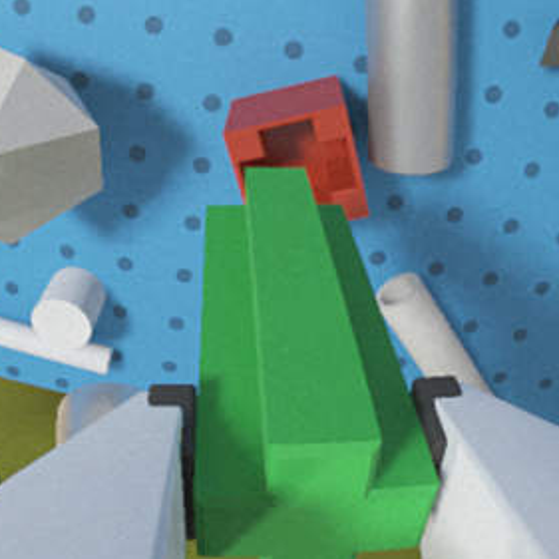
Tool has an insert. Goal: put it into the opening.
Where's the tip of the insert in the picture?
[273, 227]
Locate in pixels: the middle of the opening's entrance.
[298, 175]
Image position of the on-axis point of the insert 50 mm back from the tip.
[293, 361]
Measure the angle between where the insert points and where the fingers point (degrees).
0 degrees
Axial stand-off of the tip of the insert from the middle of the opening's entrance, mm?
60.9 mm
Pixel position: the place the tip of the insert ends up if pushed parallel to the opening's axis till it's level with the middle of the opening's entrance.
[278, 137]
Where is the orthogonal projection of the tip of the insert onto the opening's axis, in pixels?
[299, 276]
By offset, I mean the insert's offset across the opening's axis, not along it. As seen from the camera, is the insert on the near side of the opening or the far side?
near
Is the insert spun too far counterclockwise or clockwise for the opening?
Clockwise
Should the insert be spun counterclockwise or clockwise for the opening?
Counterclockwise
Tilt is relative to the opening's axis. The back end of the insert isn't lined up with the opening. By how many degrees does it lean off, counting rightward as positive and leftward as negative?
+6°
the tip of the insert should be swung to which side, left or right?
right
